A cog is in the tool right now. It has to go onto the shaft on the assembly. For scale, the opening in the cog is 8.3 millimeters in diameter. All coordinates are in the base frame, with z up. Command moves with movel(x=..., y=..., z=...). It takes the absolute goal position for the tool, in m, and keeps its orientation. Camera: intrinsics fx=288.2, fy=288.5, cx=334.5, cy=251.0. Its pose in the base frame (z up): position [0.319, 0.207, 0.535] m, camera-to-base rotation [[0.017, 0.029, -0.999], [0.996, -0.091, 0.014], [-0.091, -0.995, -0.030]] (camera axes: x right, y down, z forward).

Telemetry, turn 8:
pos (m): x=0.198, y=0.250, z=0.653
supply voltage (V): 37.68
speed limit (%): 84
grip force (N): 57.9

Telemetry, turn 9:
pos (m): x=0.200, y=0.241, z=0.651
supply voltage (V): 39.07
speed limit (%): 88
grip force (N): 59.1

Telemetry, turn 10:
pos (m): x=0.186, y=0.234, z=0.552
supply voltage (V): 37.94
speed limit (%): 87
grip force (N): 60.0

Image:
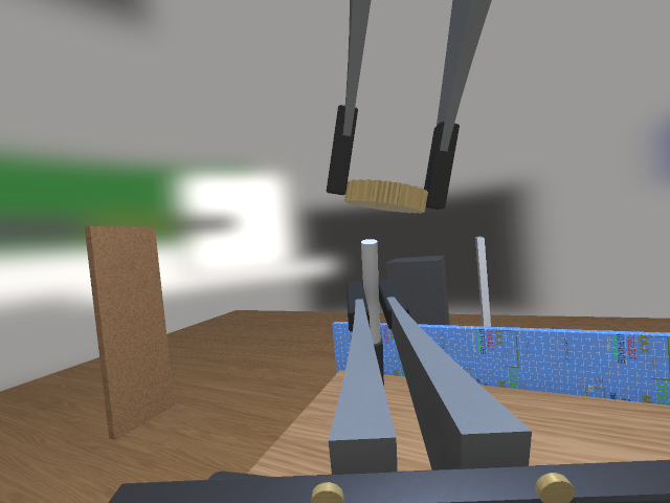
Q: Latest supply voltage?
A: 37.94 V

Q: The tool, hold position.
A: movel(x=0.186, y=0.234, z=0.552)

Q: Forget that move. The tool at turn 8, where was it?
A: x=0.198, y=0.250, z=0.653
